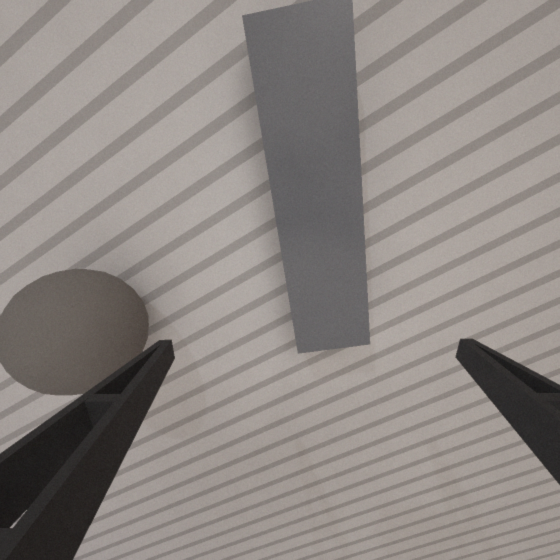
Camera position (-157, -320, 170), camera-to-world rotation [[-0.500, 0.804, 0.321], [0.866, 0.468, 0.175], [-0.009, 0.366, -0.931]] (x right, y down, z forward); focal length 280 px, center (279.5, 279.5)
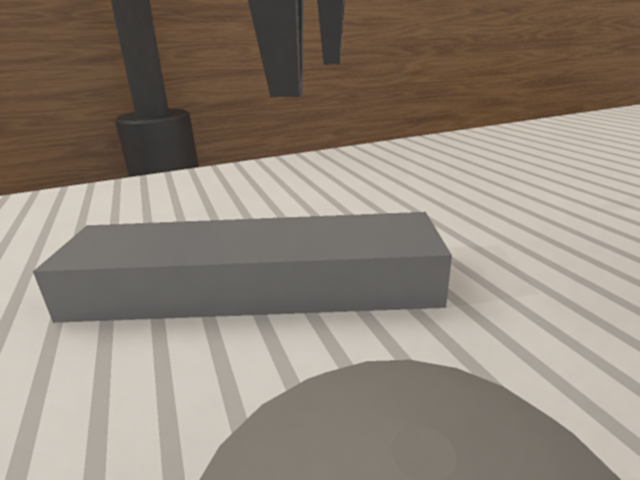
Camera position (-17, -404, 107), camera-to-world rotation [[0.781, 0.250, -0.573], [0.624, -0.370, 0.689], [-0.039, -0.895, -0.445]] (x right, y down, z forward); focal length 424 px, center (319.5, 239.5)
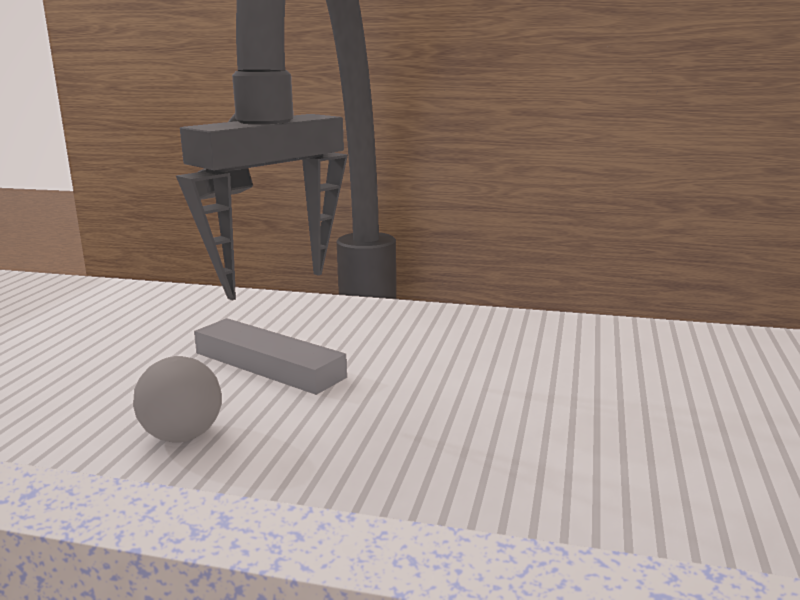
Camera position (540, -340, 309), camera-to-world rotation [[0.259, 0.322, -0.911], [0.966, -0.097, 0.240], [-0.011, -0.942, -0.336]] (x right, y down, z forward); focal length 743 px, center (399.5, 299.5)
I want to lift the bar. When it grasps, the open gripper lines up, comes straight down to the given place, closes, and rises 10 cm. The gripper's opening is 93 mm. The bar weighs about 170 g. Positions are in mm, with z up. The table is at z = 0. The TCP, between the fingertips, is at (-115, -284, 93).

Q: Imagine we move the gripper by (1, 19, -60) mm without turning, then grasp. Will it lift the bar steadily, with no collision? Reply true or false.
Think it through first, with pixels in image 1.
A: Open fingertips: (245, 299) and (417, 298)
Their height above the table: 33 mm
Way in: clear.
Between the pads: nothing. They close 7 mm short of it.
Answer: false

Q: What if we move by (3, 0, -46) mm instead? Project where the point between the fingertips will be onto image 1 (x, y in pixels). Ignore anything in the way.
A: (301, 296)

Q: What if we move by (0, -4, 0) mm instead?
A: (304, 343)

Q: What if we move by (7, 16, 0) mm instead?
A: (343, 383)

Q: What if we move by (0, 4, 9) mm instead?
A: (328, 371)

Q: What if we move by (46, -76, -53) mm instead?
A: (128, 287)

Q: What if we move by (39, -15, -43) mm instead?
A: (239, 341)

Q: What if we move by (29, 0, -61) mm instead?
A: (275, 322)

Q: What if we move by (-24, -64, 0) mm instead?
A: (156, 175)
